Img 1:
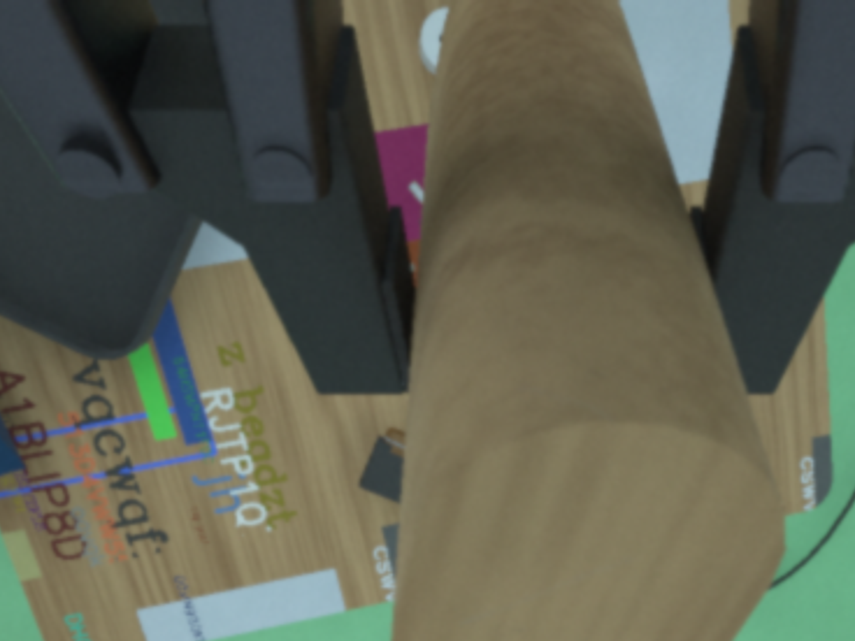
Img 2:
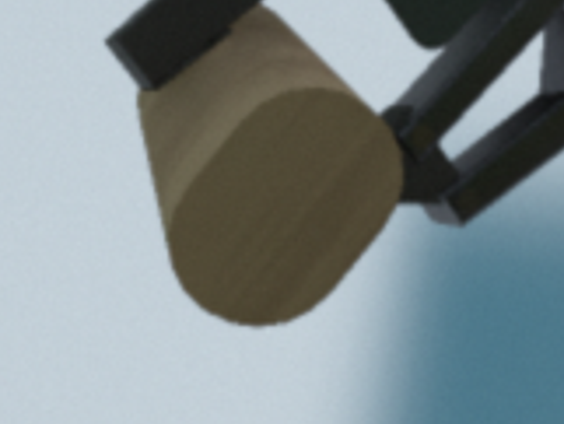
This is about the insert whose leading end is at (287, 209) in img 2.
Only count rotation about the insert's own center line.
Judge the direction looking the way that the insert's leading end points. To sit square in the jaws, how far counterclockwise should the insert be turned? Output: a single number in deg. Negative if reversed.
15
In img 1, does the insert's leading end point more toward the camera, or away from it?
away
